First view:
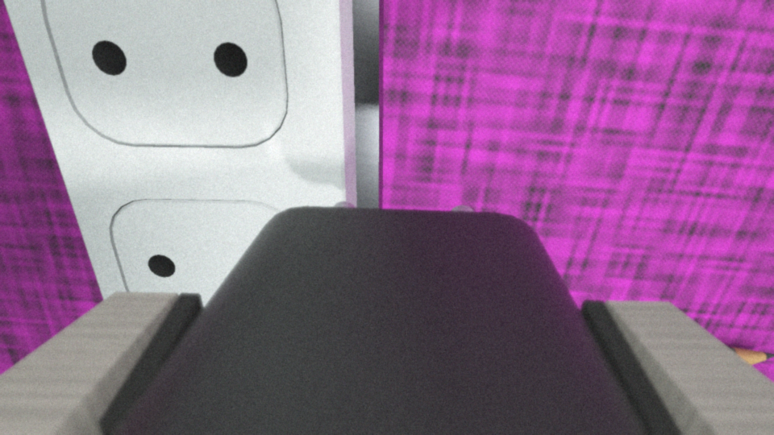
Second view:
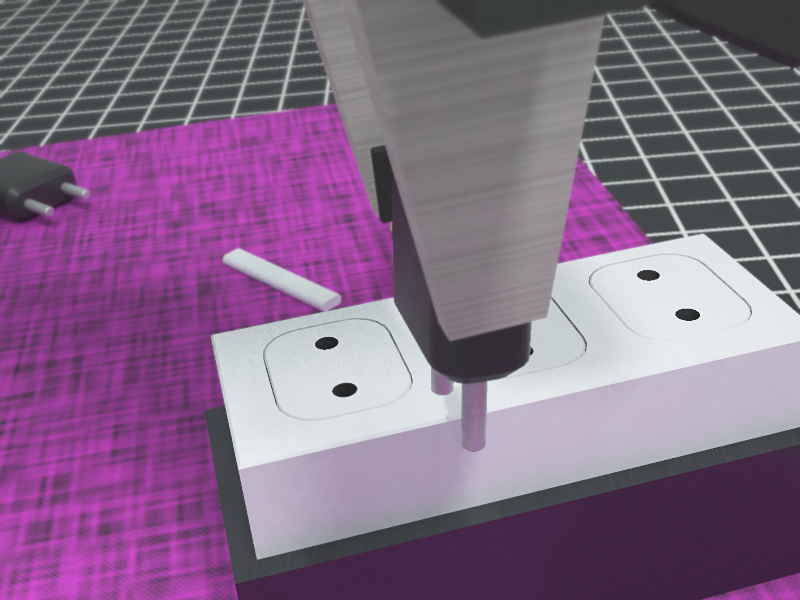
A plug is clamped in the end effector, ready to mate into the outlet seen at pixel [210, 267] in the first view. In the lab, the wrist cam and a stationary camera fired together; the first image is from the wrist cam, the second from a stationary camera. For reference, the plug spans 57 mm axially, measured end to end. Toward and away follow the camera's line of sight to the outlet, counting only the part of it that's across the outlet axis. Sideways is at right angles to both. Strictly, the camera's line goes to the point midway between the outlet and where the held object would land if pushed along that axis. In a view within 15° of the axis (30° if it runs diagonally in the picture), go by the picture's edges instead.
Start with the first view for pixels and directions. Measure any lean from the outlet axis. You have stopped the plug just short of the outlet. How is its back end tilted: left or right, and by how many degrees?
Left, 4°

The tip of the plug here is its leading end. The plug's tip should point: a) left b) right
a

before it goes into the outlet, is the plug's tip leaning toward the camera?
no

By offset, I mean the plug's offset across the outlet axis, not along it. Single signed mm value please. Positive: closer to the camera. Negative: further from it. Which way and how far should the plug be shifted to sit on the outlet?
-28

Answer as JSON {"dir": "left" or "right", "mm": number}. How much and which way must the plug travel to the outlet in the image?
{"dir": "left", "mm": 28}

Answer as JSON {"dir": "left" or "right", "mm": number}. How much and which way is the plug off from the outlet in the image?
{"dir": "right", "mm": 28}
